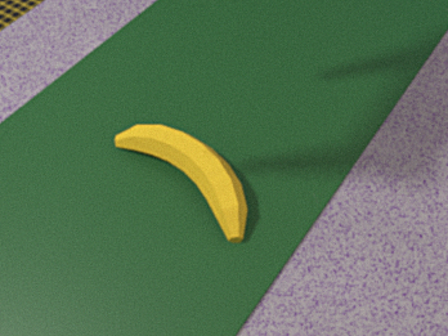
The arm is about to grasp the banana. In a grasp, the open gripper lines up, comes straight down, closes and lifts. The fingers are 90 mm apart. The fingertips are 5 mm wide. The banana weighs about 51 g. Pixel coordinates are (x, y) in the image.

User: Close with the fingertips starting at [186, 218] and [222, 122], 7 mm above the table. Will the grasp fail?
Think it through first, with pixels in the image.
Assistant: Way in: clear.
The fingers overlap it by 18 mm from their tips.
Width at the pads: 34 mm
Once gripped, the pads press on it about 15° from head-on.
Weight: about 51 g
Center of mass: [191, 165], 9 mm horizontally from the middle of where it's gripped
The pads can hold that.
Answer: No
